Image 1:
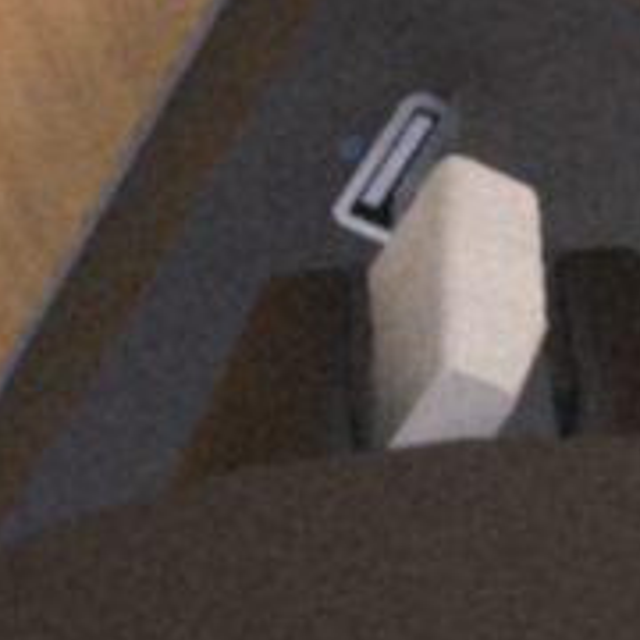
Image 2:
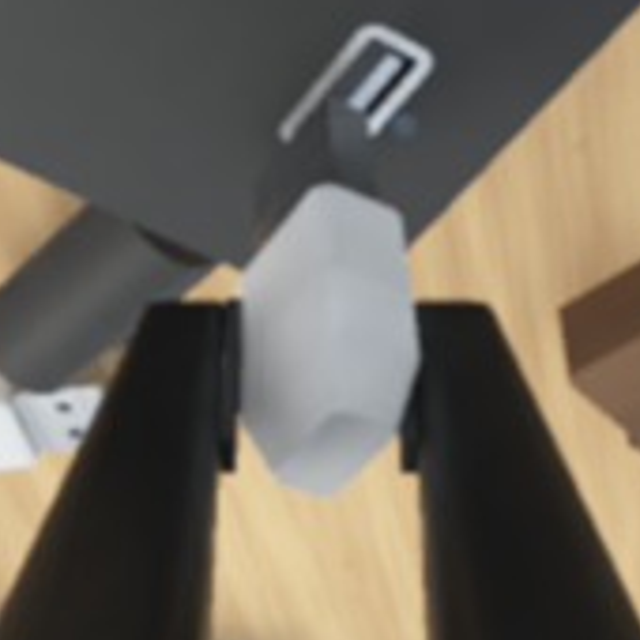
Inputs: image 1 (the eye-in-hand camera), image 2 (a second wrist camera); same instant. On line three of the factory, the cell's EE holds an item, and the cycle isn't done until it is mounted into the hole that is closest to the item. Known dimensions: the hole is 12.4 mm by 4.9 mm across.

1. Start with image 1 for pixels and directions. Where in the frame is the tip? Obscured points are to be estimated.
(451, 150)

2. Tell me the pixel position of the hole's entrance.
(406, 170)

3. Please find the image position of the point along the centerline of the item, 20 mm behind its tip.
(449, 305)

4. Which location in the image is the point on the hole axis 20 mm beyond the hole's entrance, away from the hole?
(414, 331)

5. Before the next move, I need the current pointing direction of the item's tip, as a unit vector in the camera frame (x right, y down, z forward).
[0.04, -0.39, 0.92]

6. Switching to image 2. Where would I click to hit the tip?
(309, 149)

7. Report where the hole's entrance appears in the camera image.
(354, 97)

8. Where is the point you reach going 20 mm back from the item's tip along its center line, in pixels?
(323, 323)

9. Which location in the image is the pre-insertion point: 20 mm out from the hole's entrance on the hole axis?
(359, 261)

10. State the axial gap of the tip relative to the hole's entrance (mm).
2.6

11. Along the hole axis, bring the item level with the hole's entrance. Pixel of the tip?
(309, 130)

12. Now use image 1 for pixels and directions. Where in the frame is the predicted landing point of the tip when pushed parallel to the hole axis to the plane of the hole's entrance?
(450, 131)

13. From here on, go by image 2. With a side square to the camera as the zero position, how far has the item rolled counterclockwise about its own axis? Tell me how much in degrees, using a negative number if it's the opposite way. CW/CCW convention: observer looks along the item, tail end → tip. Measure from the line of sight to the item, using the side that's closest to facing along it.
-35

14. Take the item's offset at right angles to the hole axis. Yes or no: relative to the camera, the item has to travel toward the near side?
Yes

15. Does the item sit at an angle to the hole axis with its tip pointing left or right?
left

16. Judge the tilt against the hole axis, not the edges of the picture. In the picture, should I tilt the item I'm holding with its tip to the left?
No

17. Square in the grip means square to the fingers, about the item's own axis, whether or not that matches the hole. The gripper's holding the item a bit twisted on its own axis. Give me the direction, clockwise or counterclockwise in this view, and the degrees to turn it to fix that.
Counterclockwise, 32°

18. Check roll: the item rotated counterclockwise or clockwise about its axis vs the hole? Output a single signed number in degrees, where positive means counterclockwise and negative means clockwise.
1
